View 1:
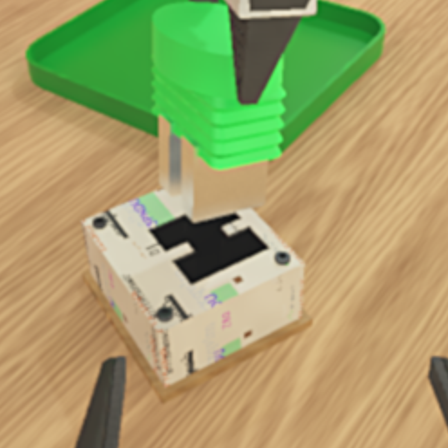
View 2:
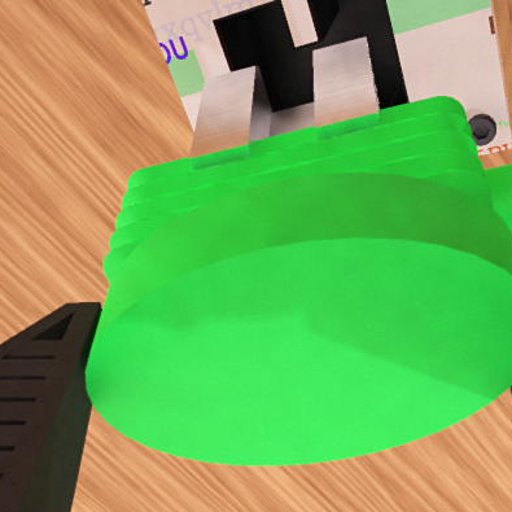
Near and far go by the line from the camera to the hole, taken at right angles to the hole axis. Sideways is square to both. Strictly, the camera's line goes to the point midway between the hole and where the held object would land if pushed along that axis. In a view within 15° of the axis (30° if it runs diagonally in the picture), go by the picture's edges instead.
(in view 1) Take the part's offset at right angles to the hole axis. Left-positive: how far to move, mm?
2.0 mm
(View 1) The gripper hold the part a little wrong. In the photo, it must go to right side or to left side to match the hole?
Left side
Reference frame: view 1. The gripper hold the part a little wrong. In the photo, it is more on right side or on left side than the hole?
Right side
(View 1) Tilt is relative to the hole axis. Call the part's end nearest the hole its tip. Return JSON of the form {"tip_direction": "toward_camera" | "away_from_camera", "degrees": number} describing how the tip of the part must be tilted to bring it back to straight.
{"tip_direction": "away_from_camera", "degrees": 11}
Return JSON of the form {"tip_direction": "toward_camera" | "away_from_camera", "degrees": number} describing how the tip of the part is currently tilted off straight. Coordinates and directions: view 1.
{"tip_direction": "toward_camera", "degrees": 11}
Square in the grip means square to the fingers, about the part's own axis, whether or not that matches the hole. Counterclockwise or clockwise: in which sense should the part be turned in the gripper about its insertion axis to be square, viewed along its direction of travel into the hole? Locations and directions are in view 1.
Clockwise
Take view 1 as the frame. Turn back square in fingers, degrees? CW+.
+14°
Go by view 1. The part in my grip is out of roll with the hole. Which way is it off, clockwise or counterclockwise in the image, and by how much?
Clockwise, by 4°.
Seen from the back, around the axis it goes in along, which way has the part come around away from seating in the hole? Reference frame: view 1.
Clockwise
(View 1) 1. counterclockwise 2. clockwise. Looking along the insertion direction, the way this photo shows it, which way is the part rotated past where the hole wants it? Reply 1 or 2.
2
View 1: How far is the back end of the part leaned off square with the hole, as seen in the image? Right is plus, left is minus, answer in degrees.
4°
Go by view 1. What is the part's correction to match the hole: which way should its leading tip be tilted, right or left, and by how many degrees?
Right, 4 degrees
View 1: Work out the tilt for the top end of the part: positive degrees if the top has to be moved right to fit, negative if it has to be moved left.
-4°
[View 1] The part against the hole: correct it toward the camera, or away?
toward the camera
